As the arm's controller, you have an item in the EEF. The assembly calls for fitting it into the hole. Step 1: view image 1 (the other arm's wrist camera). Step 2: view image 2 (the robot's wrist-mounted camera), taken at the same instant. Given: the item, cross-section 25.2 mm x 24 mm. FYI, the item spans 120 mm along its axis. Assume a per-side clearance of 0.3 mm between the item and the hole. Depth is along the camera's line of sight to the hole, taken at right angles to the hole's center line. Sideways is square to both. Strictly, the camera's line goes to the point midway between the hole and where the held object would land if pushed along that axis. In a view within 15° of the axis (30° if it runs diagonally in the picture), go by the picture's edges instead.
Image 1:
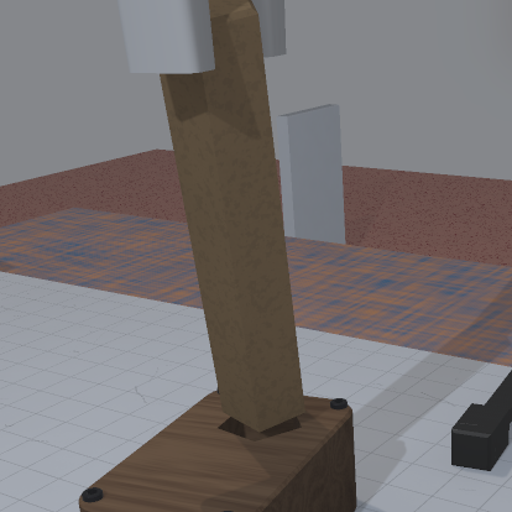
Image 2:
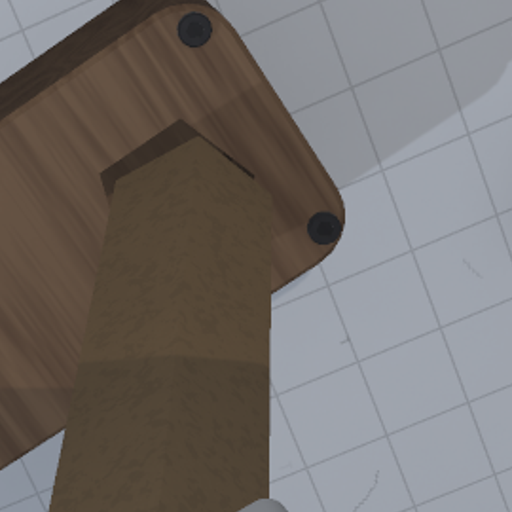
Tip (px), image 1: [266, 406]
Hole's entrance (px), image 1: [261, 421]
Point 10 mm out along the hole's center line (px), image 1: [258, 391]
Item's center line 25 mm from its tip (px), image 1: [256, 340]
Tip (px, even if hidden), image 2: [191, 206]
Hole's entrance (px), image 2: [176, 199]
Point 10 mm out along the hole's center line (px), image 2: [183, 214]
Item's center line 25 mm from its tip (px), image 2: [183, 281]
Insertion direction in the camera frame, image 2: [-0.03, -0.32, 0.95]
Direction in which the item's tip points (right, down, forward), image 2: [0.14, -0.52, 0.85]
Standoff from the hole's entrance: 5 mm
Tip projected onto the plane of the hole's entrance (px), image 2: [188, 199]
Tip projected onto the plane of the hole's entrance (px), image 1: [267, 420]

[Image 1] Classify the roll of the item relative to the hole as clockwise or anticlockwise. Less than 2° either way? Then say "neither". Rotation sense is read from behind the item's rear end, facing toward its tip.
neither

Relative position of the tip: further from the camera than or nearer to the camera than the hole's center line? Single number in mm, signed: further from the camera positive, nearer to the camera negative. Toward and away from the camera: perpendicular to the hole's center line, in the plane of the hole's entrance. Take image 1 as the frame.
+1

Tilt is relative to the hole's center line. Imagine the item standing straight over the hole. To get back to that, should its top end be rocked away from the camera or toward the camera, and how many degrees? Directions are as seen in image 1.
Away from the camera, 15 degrees.

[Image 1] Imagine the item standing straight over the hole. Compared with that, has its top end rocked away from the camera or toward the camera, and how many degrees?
Toward the camera, 15 degrees.

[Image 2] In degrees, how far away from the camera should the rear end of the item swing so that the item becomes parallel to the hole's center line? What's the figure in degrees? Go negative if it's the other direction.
-7

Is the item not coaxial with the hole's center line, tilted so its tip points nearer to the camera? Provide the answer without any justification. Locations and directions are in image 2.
Yes

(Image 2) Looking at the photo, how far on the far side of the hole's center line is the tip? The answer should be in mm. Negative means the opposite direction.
+1
